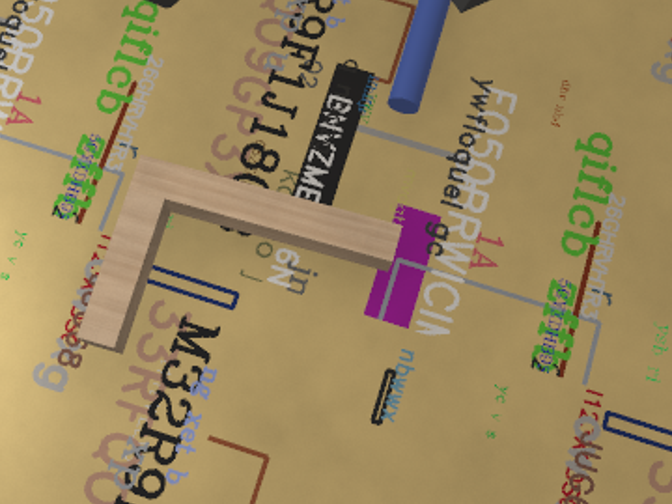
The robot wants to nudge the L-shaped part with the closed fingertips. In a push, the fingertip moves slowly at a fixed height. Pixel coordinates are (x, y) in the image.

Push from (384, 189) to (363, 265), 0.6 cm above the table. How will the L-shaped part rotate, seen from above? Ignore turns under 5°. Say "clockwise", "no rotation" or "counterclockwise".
clockwise
